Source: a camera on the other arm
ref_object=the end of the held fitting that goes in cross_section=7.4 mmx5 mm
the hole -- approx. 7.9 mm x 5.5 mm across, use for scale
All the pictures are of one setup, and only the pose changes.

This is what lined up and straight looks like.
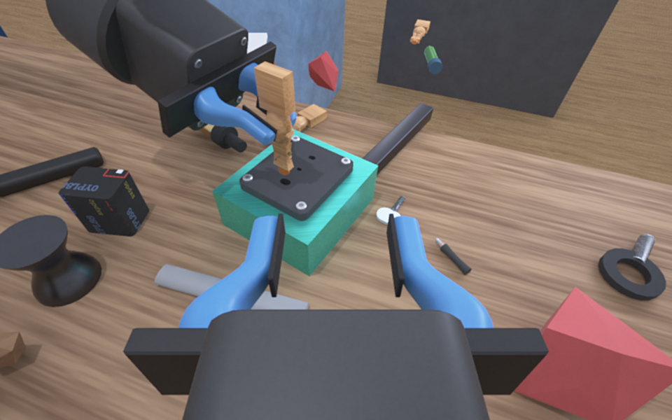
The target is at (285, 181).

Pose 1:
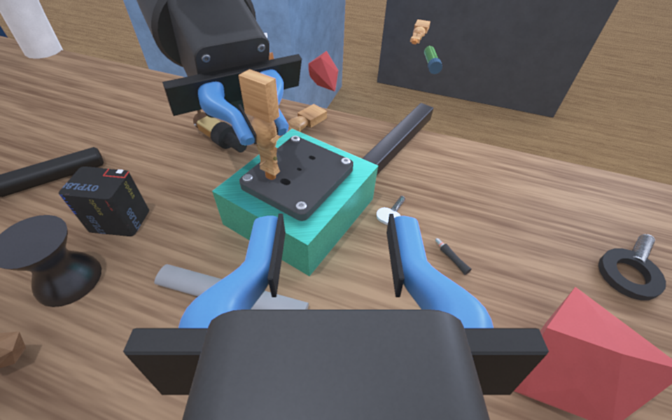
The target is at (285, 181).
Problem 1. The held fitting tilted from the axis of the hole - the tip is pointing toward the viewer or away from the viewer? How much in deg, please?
toward, 2.2 degrees
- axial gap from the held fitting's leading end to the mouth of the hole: 2 mm

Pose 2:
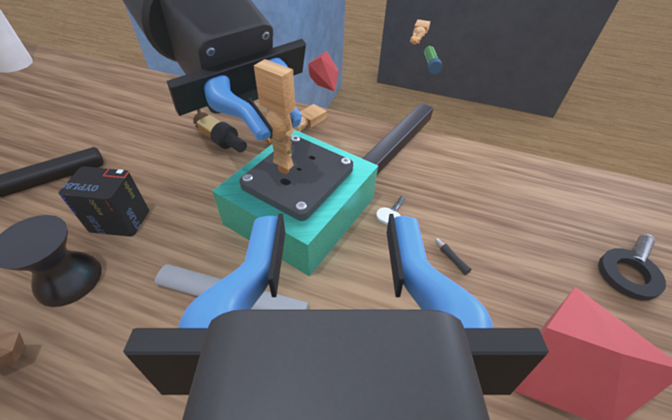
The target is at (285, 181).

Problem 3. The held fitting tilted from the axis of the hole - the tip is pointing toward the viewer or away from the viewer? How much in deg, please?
away, 0.2 degrees
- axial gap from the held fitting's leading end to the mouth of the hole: 10 mm
